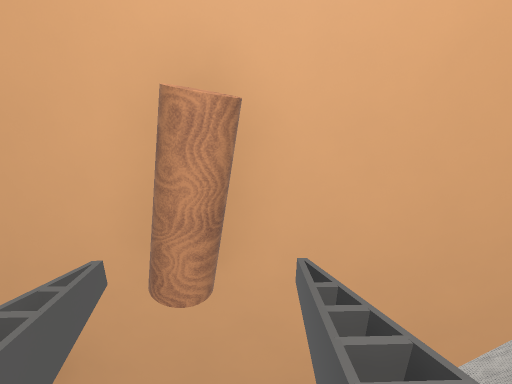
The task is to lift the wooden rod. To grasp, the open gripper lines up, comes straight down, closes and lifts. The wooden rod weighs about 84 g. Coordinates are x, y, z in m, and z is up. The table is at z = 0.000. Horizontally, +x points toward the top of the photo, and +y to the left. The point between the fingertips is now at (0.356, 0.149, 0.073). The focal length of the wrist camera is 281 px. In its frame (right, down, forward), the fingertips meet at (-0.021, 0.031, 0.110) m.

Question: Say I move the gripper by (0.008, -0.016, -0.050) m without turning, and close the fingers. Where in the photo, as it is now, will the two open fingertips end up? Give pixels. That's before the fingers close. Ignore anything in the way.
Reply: (175, 203) and (311, 202)

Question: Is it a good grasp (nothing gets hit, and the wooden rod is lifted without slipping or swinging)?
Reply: No.

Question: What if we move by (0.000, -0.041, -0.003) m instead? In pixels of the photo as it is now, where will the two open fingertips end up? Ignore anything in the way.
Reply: (212, 266) and (394, 263)

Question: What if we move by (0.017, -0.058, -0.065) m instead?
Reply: (251, 177) and (375, 177)

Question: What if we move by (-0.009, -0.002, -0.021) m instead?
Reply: (134, 261) and (291, 259)
